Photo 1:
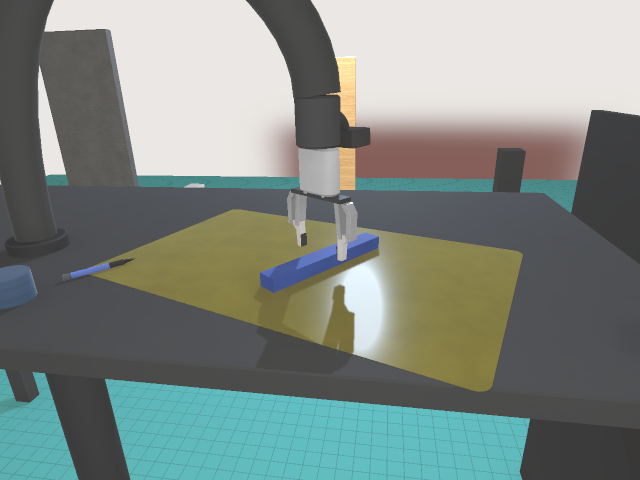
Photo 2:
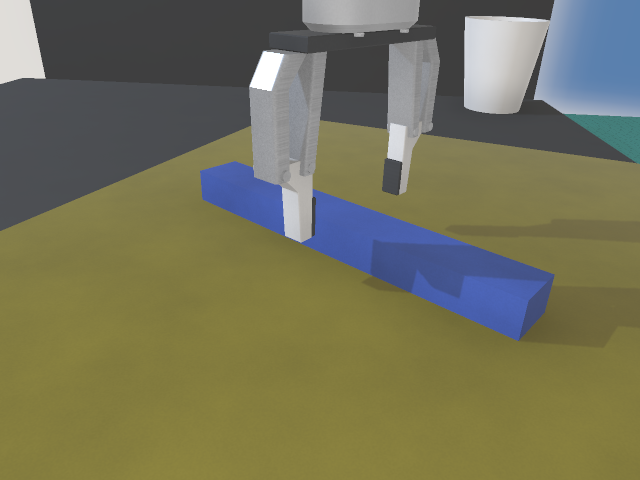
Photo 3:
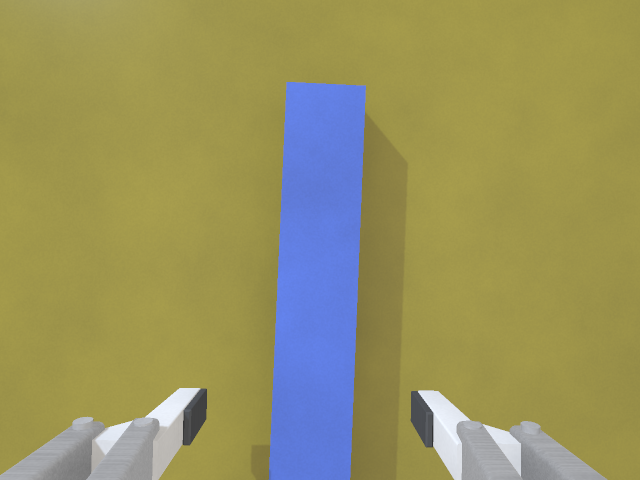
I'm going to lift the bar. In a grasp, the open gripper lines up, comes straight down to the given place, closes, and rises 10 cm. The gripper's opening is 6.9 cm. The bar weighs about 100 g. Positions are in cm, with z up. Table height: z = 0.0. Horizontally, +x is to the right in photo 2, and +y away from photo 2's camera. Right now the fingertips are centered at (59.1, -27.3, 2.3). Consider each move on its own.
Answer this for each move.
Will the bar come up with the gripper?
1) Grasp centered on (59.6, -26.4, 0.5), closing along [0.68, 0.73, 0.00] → Yes.
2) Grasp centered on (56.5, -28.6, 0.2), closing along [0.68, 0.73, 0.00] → No.
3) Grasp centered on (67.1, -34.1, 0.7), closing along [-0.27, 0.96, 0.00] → No.
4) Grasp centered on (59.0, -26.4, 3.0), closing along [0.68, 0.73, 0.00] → No.
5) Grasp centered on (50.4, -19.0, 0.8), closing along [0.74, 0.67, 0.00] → No.
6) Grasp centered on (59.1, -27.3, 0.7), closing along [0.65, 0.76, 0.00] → Yes.
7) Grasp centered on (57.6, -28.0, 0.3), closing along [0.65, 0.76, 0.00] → Yes.
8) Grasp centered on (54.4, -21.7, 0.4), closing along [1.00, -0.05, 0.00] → No.
